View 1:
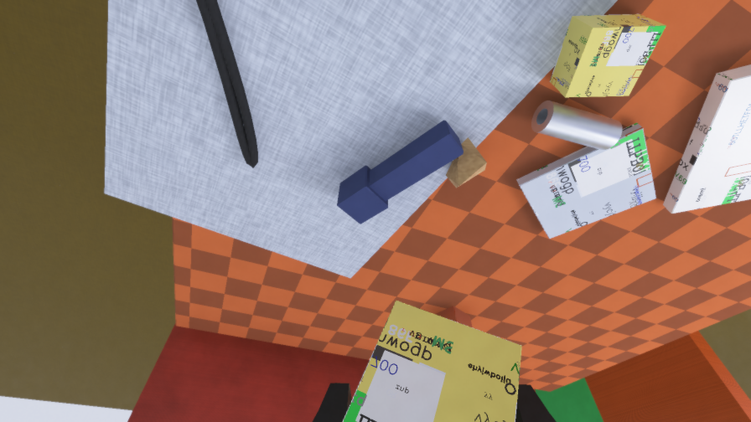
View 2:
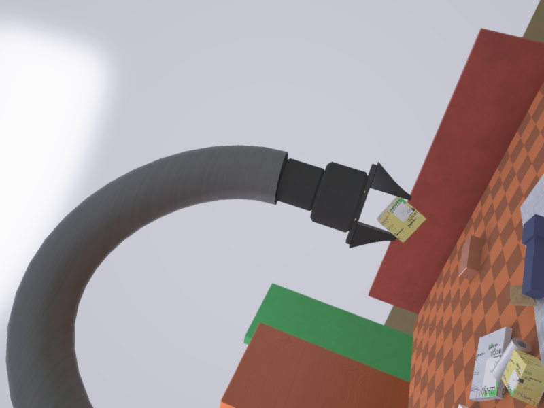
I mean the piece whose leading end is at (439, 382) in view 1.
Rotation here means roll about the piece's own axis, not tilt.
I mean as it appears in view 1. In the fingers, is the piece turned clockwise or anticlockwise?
Clockwise

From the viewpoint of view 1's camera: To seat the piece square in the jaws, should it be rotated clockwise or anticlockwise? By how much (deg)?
23 deg anticlockwise

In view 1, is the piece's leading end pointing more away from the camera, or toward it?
Toward

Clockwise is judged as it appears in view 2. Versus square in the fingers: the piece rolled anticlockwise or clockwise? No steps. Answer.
Clockwise

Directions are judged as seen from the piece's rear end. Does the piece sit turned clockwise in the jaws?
No
